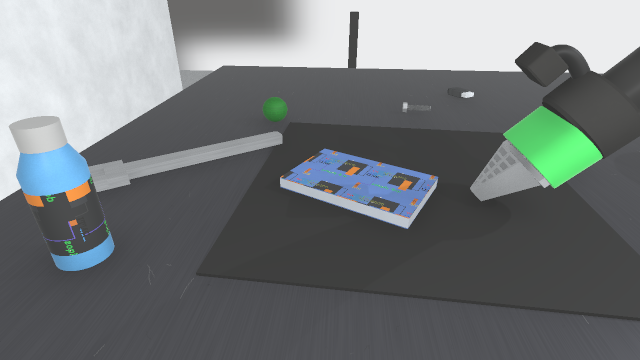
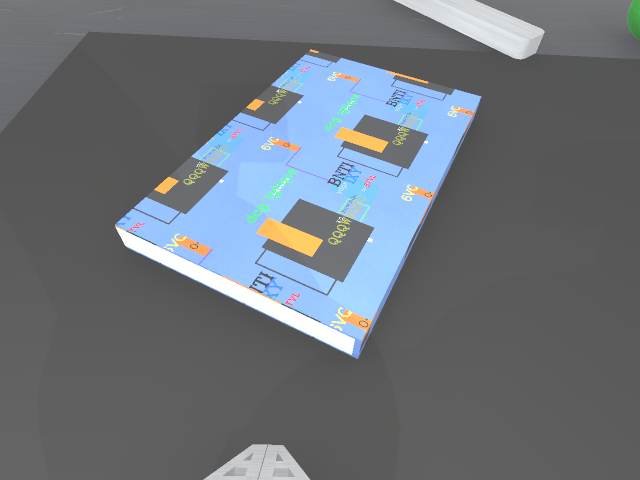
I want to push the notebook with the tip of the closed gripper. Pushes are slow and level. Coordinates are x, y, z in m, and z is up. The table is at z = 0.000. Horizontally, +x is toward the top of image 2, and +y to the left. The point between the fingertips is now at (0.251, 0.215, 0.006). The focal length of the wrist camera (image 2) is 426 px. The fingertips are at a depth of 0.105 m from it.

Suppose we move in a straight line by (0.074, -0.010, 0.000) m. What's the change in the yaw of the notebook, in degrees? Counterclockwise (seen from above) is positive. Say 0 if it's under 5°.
0

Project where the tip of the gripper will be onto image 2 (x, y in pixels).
(310, 243)

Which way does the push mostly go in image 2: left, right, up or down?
up

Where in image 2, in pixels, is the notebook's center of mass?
(327, 161)

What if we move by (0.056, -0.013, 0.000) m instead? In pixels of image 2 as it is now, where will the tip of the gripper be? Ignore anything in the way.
(320, 286)

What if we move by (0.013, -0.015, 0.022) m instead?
(331, 389)

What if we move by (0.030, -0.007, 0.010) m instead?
(298, 343)
